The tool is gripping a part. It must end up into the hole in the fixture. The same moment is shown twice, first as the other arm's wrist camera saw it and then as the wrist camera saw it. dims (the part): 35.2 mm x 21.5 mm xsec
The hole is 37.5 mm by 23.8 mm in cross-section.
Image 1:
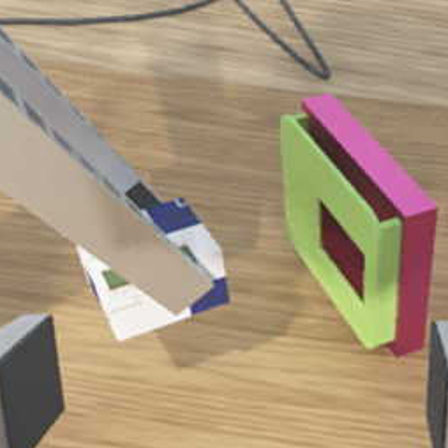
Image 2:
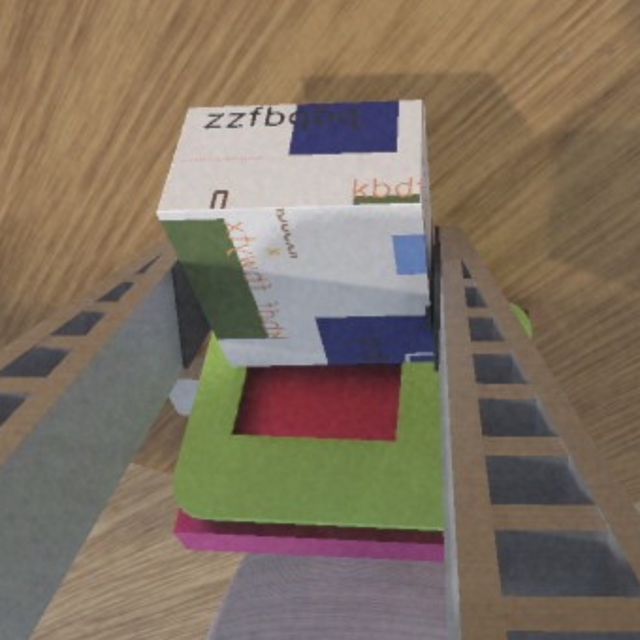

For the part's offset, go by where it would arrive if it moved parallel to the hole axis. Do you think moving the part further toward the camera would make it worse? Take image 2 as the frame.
Yes
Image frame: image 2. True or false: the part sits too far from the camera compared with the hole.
False
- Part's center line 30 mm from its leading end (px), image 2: (307, 196)
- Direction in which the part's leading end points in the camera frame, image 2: [0.05, 0.62, 0.79]
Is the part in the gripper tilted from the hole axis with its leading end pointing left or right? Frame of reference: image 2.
Right
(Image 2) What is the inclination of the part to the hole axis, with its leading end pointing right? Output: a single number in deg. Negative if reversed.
2
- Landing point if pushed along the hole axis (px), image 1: (325, 214)
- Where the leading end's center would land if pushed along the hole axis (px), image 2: (358, 428)
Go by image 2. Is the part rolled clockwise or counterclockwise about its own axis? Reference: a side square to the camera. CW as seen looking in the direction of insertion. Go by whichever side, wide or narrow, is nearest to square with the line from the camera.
Clockwise
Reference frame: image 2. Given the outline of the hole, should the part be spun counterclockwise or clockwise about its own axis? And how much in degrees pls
Clockwise, 3°
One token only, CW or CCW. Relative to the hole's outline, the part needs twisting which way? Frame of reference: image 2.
CW
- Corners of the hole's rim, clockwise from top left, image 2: (250, 344), (403, 349), (395, 439), (229, 432)
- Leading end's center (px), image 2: (336, 314)
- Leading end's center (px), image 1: (206, 249)
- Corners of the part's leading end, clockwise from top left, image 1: (183, 197), (221, 250), (230, 302), (193, 248)
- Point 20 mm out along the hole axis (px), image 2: (308, 343)
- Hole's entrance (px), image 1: (338, 251)
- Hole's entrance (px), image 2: (319, 389)
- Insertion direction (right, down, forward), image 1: [0.89, -0.32, 0.31]
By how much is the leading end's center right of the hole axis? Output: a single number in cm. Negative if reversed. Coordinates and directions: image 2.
0.66
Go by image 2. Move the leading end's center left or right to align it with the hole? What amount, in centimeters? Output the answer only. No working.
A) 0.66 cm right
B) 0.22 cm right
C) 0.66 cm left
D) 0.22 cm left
C
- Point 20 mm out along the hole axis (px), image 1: (287, 267)
